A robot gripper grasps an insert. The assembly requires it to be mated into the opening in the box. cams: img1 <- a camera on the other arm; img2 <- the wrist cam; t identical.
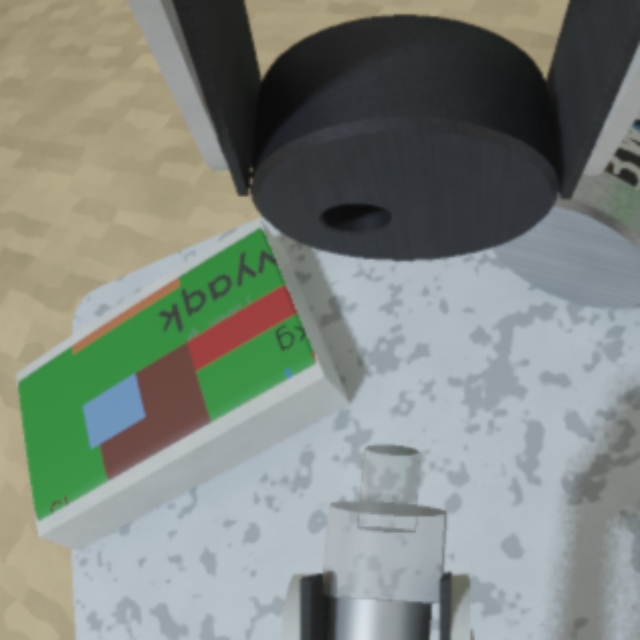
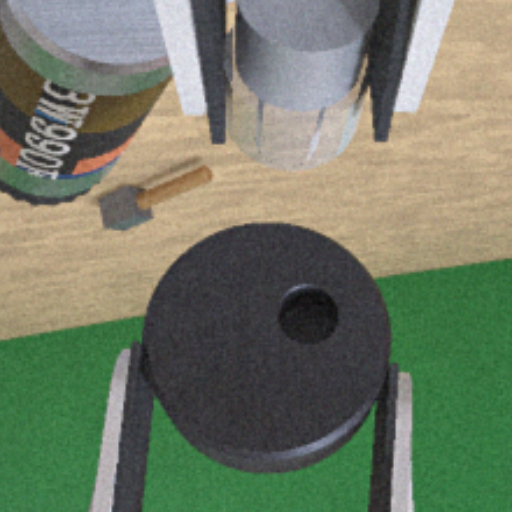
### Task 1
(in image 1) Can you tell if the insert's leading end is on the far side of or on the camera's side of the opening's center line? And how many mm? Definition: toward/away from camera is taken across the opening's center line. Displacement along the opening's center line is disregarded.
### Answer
far side, 14.5 mm

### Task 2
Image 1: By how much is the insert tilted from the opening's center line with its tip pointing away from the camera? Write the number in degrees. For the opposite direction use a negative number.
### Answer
4

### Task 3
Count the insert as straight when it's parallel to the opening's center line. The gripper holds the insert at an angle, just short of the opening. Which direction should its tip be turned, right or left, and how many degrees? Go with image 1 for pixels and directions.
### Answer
Left, 4 degrees
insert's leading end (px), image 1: (392, 450)
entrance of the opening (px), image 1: (356, 219)
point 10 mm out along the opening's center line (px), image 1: (355, 287)
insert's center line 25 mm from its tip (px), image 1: (379, 621)
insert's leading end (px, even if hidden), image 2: (286, 140)
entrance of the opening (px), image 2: (308, 313)
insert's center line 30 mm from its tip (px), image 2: (304, 16)
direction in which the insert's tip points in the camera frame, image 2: [-0.06, 0.19, 0.98]
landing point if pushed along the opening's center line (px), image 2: (286, 231)
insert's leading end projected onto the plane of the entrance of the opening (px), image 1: (391, 258)

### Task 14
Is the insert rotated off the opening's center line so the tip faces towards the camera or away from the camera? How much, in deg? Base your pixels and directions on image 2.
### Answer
away, 4°

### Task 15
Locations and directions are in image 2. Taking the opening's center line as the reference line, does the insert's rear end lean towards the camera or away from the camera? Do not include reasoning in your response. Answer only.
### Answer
towards

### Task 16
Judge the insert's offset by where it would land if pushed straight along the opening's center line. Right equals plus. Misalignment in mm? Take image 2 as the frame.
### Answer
-4.3 mm

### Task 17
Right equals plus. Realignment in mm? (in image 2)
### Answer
4.3 mm
